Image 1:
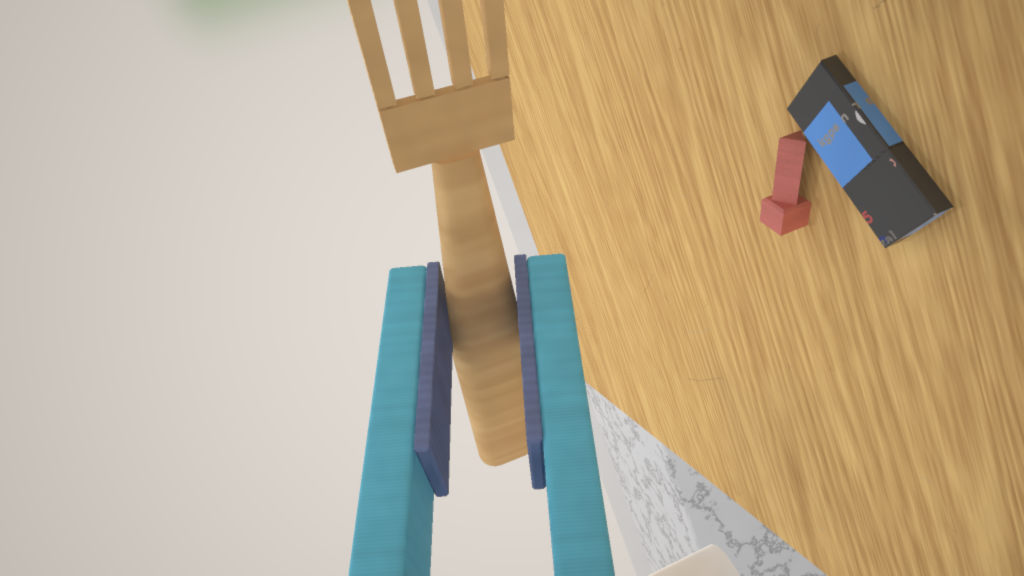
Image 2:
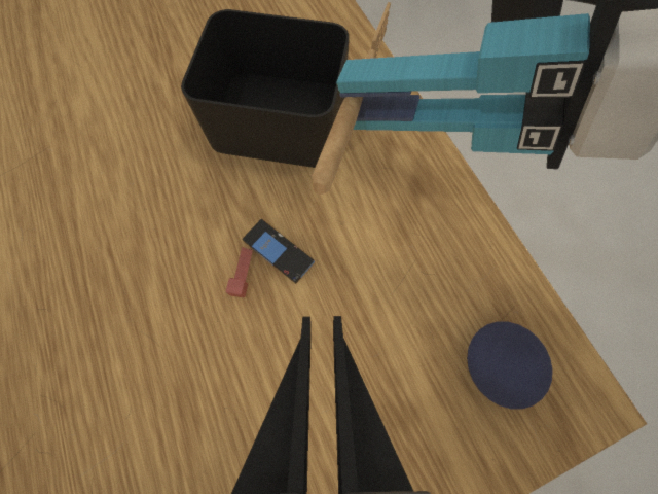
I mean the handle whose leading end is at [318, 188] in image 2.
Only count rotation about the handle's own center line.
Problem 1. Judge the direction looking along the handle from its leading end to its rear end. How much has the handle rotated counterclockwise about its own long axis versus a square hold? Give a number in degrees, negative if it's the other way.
-18
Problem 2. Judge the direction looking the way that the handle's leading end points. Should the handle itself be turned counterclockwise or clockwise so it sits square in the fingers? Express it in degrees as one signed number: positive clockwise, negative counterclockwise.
18
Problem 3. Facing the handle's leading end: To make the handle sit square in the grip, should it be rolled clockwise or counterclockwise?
Counterclockwise
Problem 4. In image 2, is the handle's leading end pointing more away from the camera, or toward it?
Toward
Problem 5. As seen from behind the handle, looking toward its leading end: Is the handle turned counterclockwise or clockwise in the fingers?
Counterclockwise
